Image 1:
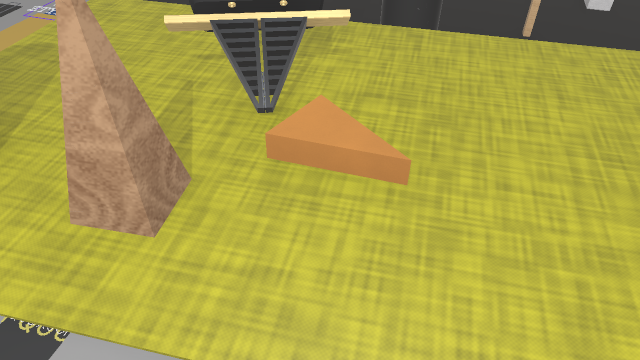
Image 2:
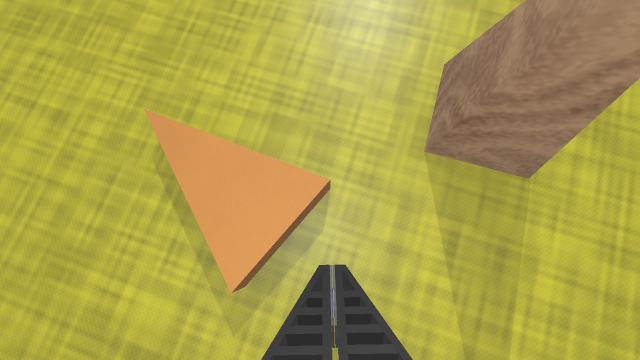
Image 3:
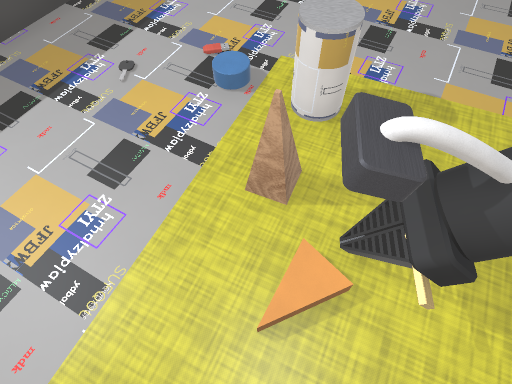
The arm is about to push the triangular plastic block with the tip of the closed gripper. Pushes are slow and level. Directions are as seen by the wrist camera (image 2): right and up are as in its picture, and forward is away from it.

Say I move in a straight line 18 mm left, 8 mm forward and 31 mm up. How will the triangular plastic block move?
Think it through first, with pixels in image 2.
The push goes from [332, 276] to [291, 200].
In image 2, it goes mostly up.
The center of mass is at [239, 193].
The push's line passes right of the center of mass.
Pushing up, right of the center of mass, turns it counterclockwise.
Answer: It slides, and turns counterclockwise by about 15° (seen from above).
